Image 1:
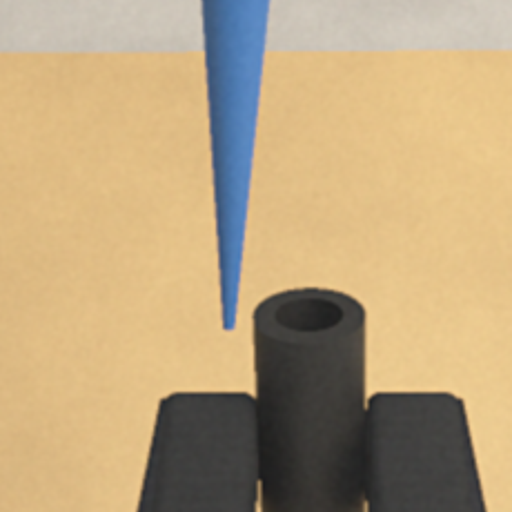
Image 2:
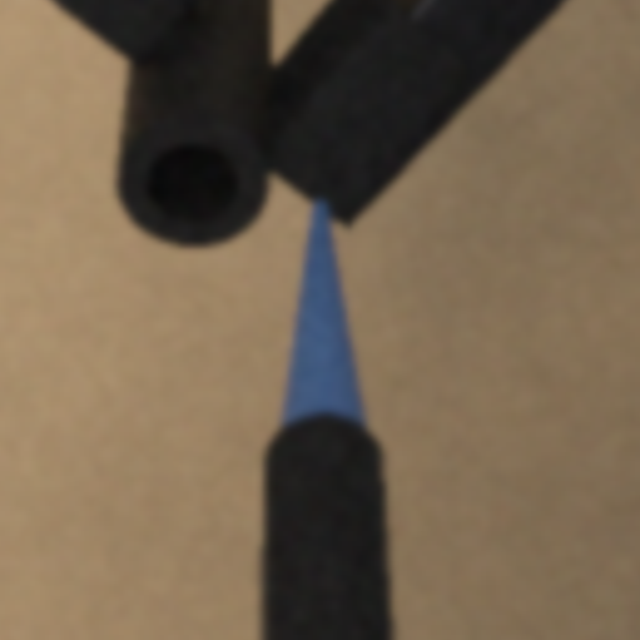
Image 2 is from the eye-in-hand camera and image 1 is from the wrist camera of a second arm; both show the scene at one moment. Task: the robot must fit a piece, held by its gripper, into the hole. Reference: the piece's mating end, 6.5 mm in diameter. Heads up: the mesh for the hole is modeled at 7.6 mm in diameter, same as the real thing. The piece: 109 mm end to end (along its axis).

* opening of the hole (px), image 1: [309, 314]
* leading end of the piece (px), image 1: [228, 327]
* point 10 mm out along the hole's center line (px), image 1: [307, 232]
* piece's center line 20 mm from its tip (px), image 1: [232, 155]
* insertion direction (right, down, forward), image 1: [0.02, 0.92, 0.38]
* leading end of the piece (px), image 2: [319, 207]
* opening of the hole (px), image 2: [192, 183]
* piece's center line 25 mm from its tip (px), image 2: [322, 363]
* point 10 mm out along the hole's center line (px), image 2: [188, 251]
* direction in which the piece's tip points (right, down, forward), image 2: [0.01, -0.53, 0.85]
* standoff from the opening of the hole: 2 mm
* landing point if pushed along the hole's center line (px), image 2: [319, 194]
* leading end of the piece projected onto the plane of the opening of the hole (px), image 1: [229, 344]
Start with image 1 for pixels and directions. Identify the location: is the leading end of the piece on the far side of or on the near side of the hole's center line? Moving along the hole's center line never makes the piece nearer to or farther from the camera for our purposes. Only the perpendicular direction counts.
near side
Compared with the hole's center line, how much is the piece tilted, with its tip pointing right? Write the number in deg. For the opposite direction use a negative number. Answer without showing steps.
-4
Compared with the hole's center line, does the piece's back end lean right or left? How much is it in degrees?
4° right
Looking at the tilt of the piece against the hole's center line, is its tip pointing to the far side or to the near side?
far side
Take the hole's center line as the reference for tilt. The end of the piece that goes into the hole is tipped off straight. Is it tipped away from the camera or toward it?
away
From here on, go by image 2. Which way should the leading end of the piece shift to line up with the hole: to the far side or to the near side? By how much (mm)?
1 mm to the near side
